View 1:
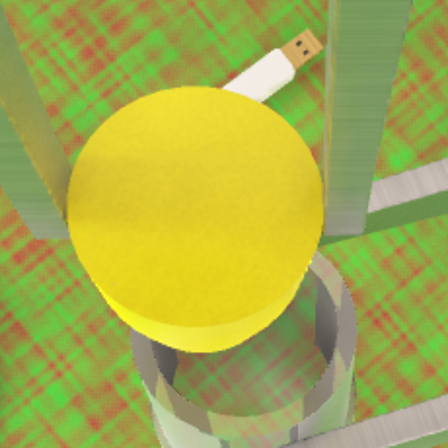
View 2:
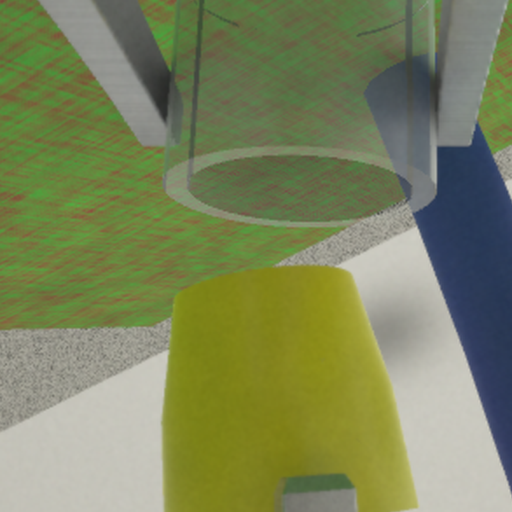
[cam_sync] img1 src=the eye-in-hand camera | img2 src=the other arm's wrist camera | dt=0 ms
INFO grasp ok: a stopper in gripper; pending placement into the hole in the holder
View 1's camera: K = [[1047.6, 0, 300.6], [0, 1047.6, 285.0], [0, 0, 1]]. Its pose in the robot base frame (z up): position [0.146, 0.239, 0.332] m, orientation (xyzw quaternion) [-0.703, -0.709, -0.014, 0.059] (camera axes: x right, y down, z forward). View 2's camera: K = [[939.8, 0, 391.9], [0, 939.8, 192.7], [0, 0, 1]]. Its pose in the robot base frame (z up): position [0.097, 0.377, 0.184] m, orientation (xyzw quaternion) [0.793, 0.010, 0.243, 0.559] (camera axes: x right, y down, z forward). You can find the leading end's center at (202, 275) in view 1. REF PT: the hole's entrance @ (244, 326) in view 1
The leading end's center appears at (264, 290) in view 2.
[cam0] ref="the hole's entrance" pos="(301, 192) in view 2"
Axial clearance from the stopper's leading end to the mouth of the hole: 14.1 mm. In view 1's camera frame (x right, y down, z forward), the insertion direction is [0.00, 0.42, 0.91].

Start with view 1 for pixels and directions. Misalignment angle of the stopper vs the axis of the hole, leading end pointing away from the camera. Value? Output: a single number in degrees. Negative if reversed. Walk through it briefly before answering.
If it were straight, the stopper would be seen about 26° from end-on
It's seen about 17° from end-on
Its back end leans 26 - 17 = 9° toward the camera, so its leading end points away from the camera
Answer: 9
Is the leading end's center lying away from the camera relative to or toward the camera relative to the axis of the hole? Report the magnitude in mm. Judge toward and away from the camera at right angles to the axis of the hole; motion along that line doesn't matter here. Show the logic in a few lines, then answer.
View 1: leading end at (202, 275), hole at (244, 326)
View 2: leading end at (264, 290), hole at (301, 192)
Let g be the gap along the axis, d the offset away from view 1's camera, and s the offset to the right in view 1
s ≈ -5.7 mm
In view 1 it looks 9.7 mm out along the axis: 0.39 g + 0.92 d + 0.04 s = 9.7
In view 2 it looks 15.1 mm out along the axis: 0.96 g - 0.01 d - 0.29 s = 15.1
Solving: g = 14.1 mm, d = 4.8 mm
Answer: 4.8 mm away
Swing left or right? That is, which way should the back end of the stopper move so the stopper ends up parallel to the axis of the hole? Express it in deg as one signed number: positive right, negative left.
-2
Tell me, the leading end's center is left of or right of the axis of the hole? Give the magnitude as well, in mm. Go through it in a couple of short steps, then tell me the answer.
Leading end at (202, 275), hole at (244, 326)
Gap along the axis ≈ 14.1 mm
Pushed straight in, it lands at (209, 308)
Its miss has a component of 31.3 px left
Scale that way ≈ 5.51 px/mm
Offset = 31.3 / 5.51 = 5.7 mm
Answer: 5.7 mm left
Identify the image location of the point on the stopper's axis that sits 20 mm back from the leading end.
(199, 236)
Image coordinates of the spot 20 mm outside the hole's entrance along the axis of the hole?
(237, 280)
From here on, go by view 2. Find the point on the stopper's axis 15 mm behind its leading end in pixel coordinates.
(277, 389)
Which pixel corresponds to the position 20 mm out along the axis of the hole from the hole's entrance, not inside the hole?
(297, 323)
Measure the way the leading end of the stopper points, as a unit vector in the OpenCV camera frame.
[-0.16, -0.94, 0.31]
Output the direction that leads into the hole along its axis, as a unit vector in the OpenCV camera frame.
[0.00, -0.96, 0.29]
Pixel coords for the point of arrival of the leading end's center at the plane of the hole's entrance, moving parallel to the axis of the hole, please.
(268, 201)
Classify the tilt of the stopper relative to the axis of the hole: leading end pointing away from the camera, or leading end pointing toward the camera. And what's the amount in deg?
2 degrees away
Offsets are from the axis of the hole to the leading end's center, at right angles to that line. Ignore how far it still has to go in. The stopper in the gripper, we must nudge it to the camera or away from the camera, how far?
To the camera, 5.6 mm.
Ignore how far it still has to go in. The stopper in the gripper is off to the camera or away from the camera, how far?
Away from the camera, 5.6 mm.
